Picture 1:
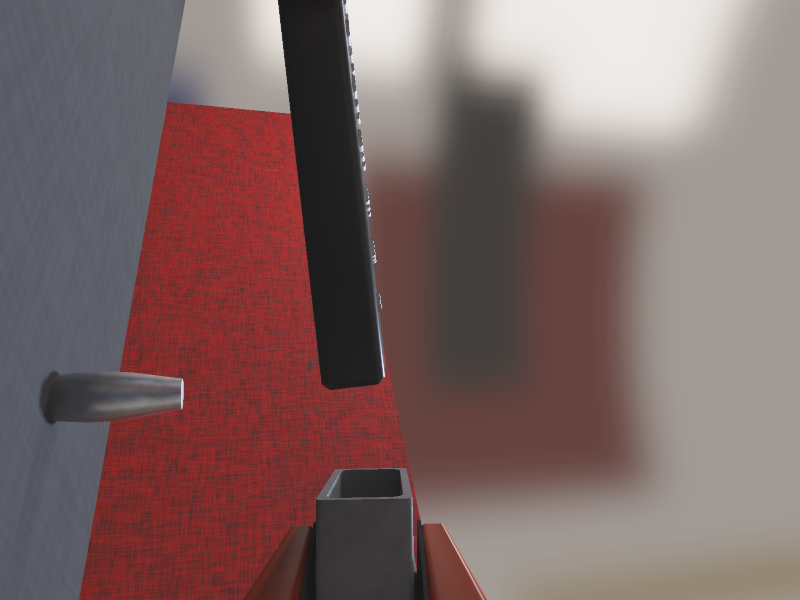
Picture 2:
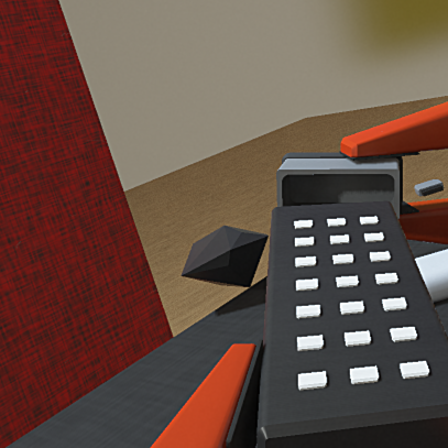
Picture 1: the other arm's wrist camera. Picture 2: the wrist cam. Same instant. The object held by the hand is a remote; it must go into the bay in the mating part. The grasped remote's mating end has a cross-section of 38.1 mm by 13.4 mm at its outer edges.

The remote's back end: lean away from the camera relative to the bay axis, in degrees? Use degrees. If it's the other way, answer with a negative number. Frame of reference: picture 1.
-8
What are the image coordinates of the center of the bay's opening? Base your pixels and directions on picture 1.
(368, 481)
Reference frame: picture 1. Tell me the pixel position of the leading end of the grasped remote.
(357, 376)
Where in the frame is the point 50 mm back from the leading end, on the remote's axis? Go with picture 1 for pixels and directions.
(333, 167)
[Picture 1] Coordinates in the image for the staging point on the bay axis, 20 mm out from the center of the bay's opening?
(367, 394)
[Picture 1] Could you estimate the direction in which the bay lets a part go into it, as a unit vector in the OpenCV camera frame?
[0.01, 0.99, -0.15]
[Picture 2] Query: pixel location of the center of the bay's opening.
(338, 195)
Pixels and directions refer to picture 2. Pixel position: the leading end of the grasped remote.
(332, 221)
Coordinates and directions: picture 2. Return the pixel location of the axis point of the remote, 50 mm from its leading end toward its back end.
(346, 301)
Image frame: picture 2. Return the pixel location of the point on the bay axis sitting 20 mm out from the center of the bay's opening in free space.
(333, 211)
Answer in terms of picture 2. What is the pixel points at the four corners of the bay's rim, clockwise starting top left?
(281, 174), (394, 173), (394, 215), (282, 216)
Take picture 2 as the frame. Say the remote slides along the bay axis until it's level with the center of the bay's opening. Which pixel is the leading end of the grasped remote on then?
(338, 201)
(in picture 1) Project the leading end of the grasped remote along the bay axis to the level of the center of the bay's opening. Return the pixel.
(358, 481)
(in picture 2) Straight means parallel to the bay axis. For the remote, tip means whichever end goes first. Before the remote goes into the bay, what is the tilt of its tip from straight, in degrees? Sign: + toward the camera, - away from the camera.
+3°
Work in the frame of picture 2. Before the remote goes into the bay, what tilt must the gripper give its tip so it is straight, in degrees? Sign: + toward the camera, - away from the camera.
-3°
